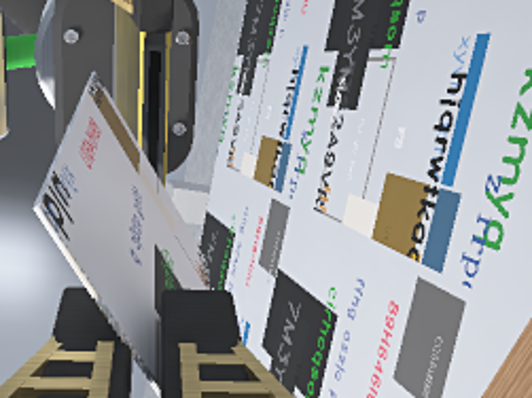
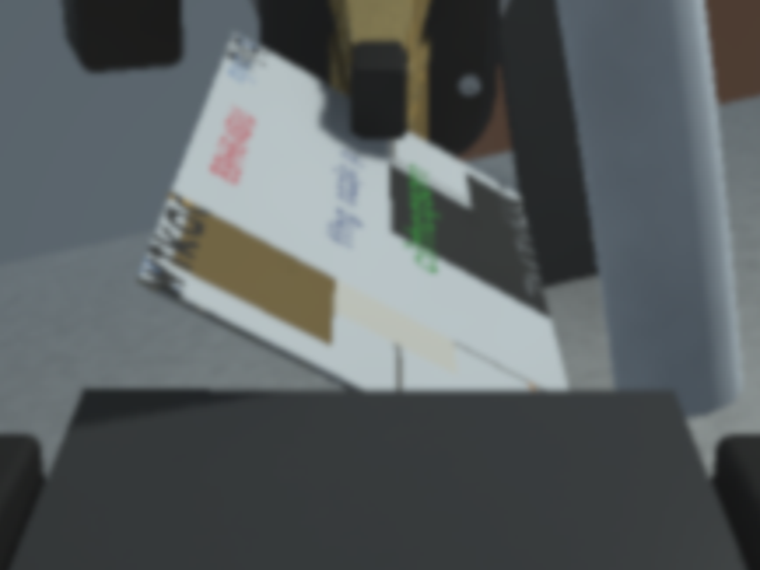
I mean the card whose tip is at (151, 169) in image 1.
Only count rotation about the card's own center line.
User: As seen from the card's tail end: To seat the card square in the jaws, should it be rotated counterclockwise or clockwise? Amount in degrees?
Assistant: clockwise, 31°
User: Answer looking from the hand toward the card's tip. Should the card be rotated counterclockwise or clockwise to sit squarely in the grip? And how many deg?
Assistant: clockwise, 31°
